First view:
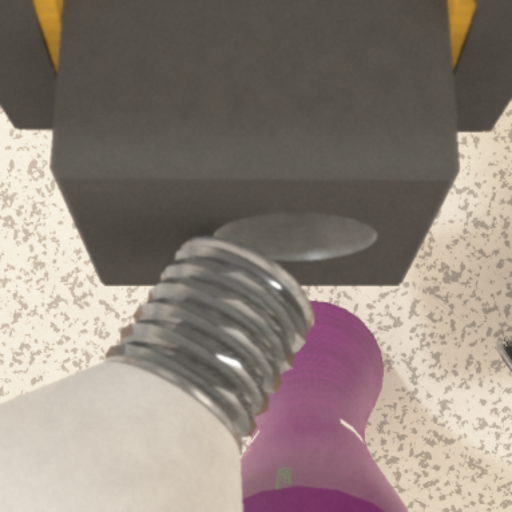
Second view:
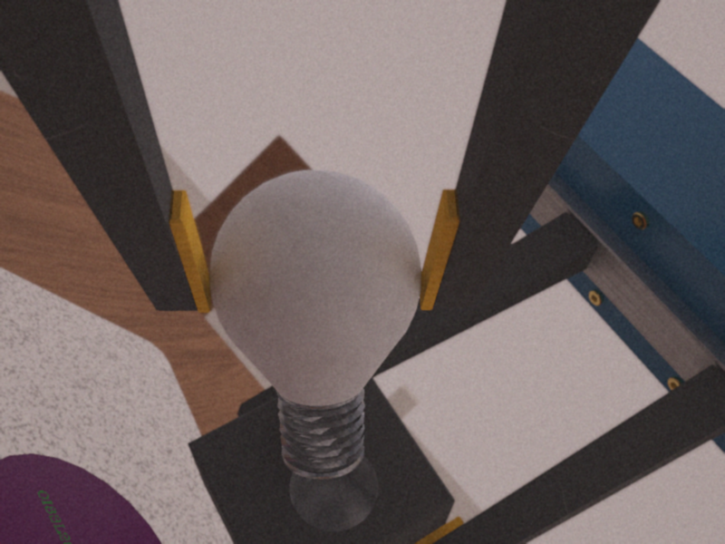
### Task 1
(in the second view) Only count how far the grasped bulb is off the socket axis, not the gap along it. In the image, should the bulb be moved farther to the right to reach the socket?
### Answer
Yes

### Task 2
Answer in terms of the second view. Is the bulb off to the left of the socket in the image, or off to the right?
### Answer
It's off to the left.

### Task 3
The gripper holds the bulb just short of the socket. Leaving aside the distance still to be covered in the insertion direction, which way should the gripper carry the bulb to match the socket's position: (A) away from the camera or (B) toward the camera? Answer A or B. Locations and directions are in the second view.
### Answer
B

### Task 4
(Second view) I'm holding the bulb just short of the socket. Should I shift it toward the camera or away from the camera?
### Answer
I should shift it toward the camera.

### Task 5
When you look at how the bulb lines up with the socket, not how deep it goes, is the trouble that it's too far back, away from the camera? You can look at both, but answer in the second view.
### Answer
Yes

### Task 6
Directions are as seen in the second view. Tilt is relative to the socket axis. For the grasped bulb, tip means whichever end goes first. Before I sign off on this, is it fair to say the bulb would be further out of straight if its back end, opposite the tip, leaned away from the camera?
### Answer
Yes
